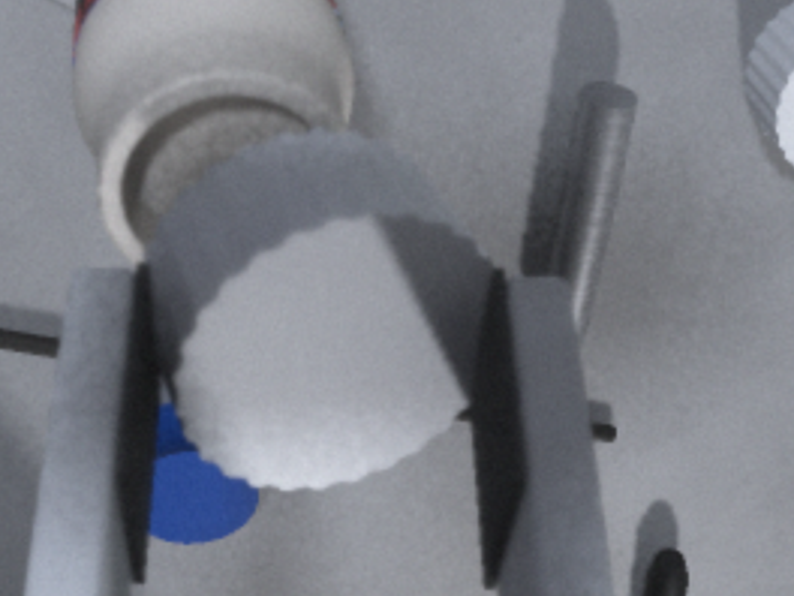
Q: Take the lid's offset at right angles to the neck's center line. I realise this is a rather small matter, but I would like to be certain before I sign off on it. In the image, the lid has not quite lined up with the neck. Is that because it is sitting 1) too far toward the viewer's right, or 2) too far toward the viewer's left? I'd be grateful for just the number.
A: 1
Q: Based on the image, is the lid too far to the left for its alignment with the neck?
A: No
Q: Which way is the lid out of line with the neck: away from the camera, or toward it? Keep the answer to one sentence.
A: It is out of line away from the camera.
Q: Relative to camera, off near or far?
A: Far
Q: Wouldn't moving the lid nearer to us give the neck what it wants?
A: Yes
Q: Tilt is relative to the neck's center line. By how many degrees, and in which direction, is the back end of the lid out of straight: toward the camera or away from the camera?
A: 3°, away from the camera
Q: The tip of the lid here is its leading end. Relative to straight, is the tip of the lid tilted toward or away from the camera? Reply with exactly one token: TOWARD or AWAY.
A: TOWARD
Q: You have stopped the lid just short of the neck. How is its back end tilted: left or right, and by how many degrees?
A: Right, 11°
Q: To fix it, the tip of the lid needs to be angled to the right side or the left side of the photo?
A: It needs to be angled to the right side.
